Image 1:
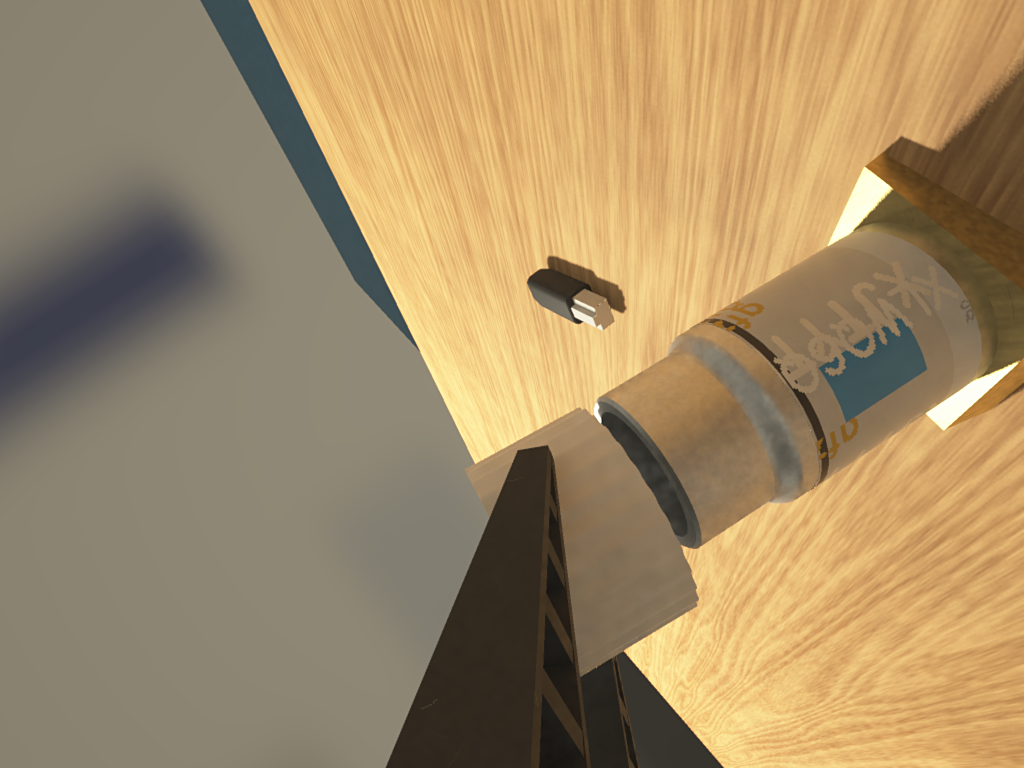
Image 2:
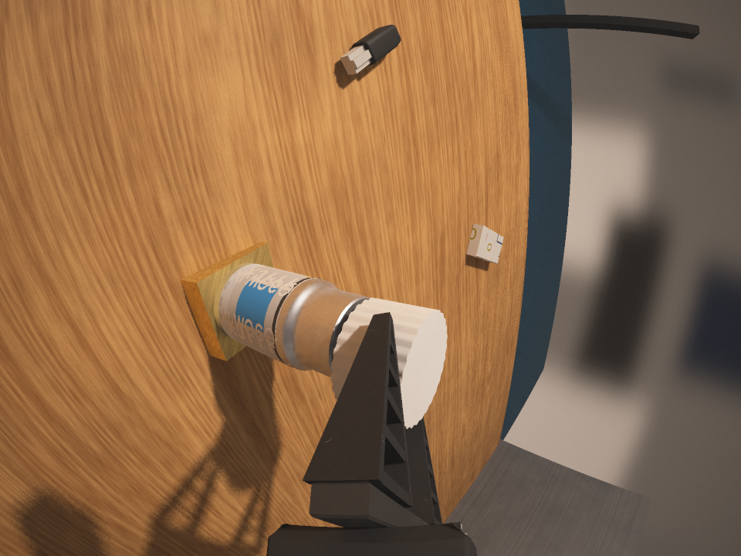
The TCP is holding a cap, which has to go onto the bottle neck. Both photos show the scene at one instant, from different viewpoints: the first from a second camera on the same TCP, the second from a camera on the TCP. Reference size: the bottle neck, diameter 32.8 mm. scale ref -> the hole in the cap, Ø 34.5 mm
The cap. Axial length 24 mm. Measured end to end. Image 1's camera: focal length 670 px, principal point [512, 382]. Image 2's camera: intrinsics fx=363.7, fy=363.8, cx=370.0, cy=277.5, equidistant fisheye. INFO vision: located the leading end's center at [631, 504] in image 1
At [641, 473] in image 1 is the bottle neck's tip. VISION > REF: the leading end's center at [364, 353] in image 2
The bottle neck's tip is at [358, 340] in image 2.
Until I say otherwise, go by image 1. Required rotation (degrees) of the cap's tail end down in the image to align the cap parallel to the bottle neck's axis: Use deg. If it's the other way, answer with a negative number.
3

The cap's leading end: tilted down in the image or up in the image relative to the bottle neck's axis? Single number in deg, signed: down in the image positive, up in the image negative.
3

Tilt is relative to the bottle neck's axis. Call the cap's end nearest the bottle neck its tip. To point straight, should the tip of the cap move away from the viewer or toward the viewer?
away

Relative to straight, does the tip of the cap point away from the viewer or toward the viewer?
toward

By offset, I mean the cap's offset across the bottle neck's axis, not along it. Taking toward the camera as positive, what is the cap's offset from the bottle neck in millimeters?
2 mm

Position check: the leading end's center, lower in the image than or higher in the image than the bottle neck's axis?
Lower

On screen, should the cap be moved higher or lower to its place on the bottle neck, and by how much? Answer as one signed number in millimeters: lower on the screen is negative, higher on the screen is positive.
+4 mm
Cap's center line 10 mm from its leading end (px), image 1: [584, 532]
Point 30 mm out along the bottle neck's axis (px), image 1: [504, 560]
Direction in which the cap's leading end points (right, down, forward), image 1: [0.88, -0.47, 0.12]
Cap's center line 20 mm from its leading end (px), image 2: [416, 367]
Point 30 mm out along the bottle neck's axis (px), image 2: [433, 363]
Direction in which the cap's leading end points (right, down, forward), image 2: [-0.86, -0.14, 0.49]
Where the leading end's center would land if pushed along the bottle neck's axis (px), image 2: [352, 349]
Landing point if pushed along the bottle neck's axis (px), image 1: [655, 489]
